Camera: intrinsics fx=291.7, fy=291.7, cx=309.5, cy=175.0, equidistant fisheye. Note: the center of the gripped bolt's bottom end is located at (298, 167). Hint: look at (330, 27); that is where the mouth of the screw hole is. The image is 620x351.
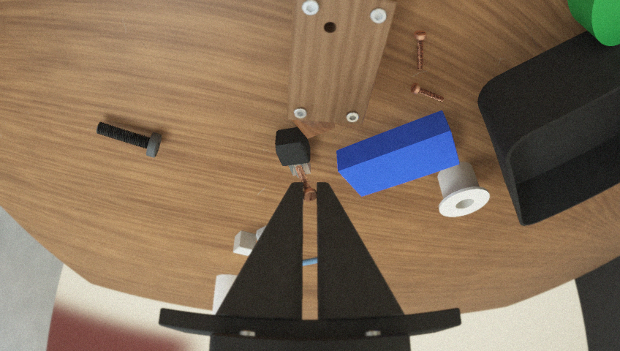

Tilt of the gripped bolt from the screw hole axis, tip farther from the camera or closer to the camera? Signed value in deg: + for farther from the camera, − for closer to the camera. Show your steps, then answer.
Tip at (298, 167)
10 mm back along its center line: (304, 181)
If it were straight, that would be at (298, 186)
The difference has a component of 3.4 px closer to the camera
At about 1.34 px/mm, that's 3.4 / 1.34 = 2.5 mm
Its rear end leans asin(2.5 / 10) = 14° that way, so its tip points farther from the camera
Answer: +14
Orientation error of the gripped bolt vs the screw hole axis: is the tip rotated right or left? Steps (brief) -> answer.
Tip at (298, 167)
10 mm back along its center line: (304, 181)
If it were straight, that would be at (298, 186)
The difference has a component of 6.6 px right
At about 2.41 px/mm, that's 6.6 / 2.41 = 2.7 mm
Its rear end leans asin(2.7 / 10) = 16° that way, so its tip points left
Answer: Left
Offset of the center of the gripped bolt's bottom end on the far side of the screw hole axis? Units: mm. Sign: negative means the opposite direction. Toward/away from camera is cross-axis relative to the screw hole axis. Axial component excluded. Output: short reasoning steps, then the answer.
Tip at (298, 167), screw hole at (330, 27)
Gap along the axis ≈ 12.5 mm
Pushed straight in, it lands at (299, 146)
Its miss has a component of 117.1 px farther from the camera
Scale that way ≈ 1.98 px/mm
Offset = 117.1 / 1.98 = 59.1 mm
Answer: +59.1
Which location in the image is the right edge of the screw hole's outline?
(336, 27)
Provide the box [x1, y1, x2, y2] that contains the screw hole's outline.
[323, 21, 336, 32]
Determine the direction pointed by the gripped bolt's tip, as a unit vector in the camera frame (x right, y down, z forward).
[-0.27, -0.61, 0.75]
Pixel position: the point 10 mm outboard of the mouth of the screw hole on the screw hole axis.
(331, 41)
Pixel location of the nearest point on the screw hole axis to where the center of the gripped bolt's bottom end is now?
(332, 45)
